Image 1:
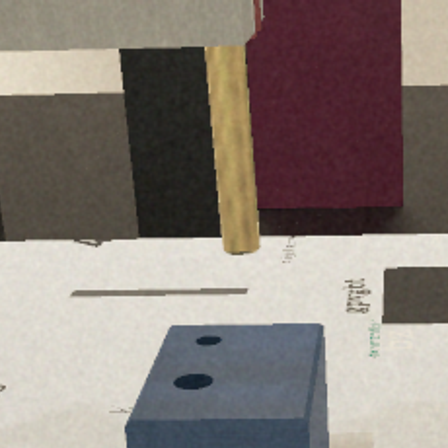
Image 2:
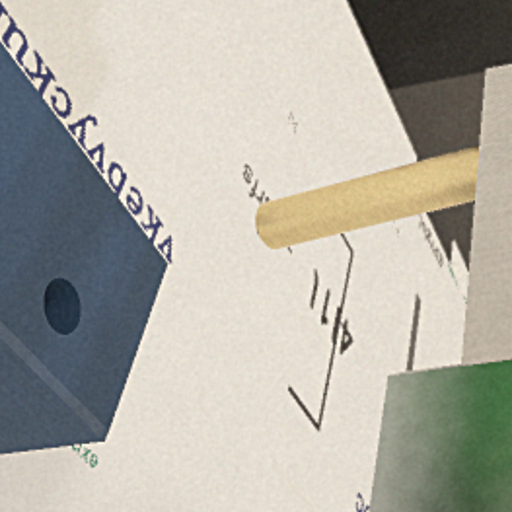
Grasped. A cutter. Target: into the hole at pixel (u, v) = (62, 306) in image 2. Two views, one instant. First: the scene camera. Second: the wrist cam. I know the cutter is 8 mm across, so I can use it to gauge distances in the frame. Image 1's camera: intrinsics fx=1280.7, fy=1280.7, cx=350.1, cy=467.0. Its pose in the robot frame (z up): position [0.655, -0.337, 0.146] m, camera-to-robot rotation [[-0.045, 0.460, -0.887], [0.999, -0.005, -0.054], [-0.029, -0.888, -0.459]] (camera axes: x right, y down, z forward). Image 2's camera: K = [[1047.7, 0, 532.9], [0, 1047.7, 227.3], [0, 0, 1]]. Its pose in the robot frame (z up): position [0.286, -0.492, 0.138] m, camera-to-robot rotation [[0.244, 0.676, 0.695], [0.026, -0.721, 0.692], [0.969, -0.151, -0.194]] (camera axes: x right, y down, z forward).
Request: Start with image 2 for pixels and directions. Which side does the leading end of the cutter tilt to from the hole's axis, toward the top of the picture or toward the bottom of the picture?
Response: Down
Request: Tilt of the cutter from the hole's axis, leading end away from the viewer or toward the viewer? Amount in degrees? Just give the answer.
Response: Away, 7°
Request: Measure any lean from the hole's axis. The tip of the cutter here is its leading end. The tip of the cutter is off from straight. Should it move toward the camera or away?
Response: toward
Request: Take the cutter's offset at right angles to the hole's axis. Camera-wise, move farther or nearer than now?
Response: Nearer
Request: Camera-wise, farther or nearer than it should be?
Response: Farther
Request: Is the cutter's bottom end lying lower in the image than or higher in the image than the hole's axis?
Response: Higher
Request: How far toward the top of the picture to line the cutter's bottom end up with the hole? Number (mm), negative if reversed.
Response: -7.4
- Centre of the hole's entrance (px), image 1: (193, 381)
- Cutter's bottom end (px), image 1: (242, 252)
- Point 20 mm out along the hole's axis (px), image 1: (185, 297)
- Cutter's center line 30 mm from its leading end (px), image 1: (229, 105)
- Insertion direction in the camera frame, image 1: [0.03, 0.89, 0.46]
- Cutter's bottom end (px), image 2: (266, 226)
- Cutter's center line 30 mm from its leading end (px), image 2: (431, 184)
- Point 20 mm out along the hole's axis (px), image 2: (176, 288)
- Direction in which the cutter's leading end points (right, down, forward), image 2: [-0.93, 0.22, 0.31]
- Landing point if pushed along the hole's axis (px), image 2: (98, 254)
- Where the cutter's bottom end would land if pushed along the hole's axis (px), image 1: (251, 385)
